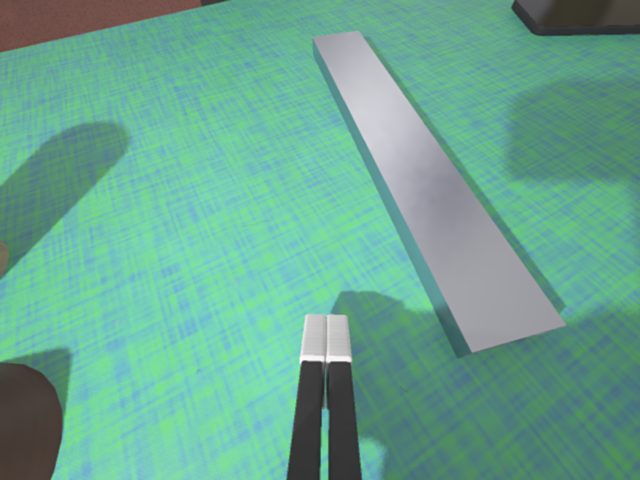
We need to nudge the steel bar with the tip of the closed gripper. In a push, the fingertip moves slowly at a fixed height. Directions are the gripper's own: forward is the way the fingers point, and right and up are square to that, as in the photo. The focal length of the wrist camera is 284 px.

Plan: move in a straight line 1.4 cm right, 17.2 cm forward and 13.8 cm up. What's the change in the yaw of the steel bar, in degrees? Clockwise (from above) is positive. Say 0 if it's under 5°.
9

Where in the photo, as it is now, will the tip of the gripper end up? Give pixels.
(346, 66)

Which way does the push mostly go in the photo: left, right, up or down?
up

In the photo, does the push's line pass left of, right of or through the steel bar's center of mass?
Left of it
